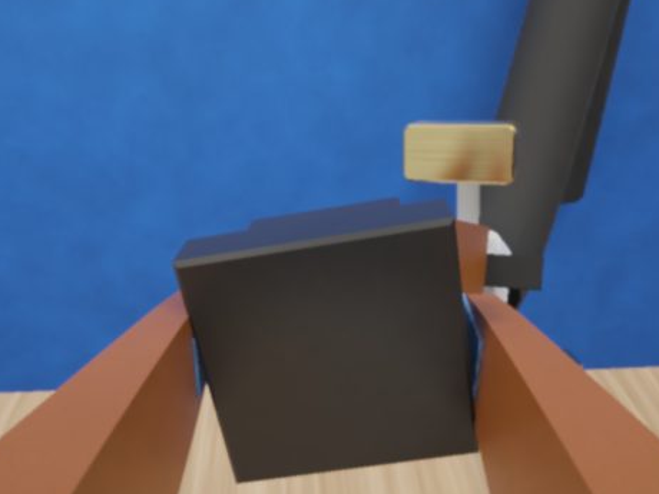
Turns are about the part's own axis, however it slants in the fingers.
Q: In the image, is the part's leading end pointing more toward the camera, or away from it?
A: Away
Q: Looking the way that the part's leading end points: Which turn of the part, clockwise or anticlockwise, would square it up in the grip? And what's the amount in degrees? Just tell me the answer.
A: 10.6° clockwise
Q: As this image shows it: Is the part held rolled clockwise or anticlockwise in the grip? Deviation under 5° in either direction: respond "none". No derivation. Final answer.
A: Anticlockwise
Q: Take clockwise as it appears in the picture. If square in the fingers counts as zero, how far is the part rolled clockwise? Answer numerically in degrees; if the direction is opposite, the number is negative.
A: -10.6
